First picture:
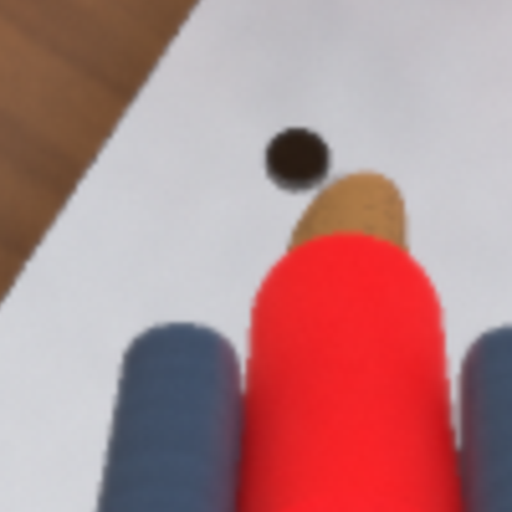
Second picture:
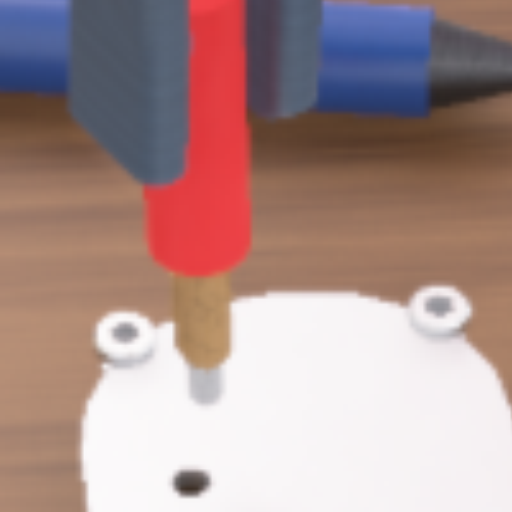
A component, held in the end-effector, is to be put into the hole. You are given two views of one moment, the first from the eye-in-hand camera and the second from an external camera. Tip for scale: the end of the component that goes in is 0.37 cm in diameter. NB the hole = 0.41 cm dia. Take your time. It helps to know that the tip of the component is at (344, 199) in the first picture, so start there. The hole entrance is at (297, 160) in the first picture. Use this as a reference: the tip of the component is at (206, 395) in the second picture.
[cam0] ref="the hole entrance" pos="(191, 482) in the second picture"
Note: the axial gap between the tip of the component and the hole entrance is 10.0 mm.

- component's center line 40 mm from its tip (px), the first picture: (348, 477)
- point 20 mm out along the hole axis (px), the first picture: (291, 267)
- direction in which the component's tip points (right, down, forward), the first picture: [-0.04, -0.14, 0.99]
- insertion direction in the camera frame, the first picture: [-0.04, -0.13, 0.99]
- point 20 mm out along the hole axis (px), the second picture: (182, 338)
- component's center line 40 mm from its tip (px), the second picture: (192, 88)
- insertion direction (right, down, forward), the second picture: [-0.07, 0.65, 0.75]
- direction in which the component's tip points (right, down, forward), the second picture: [-0.08, 0.65, 0.75]
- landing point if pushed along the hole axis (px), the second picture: (209, 465)
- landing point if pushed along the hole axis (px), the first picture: (344, 150)

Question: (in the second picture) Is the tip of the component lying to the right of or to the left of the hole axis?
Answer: right

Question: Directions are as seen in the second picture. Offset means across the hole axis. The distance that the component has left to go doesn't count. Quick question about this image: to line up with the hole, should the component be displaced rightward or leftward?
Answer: It should be displaced leftward.

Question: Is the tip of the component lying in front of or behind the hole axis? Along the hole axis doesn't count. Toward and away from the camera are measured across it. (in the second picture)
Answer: behind

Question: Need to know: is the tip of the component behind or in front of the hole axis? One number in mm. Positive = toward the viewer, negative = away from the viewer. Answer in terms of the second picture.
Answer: -2

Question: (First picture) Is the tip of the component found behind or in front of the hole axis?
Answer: in front

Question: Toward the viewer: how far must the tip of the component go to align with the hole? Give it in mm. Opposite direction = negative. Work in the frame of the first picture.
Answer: -1
